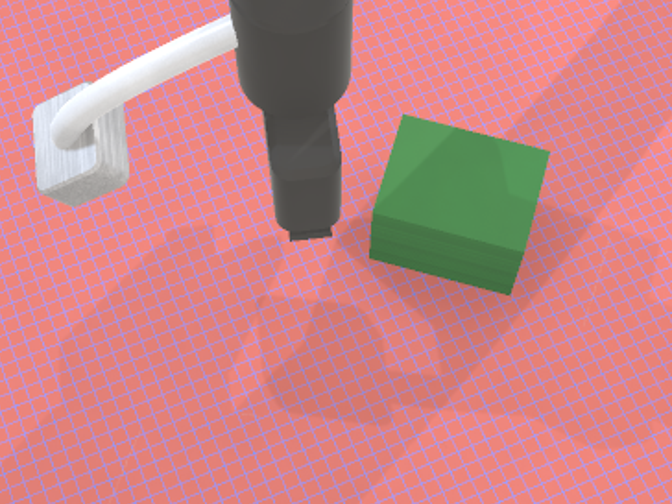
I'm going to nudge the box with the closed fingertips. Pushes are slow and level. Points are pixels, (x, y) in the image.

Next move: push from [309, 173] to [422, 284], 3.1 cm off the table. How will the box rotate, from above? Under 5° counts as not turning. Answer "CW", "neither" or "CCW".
CCW
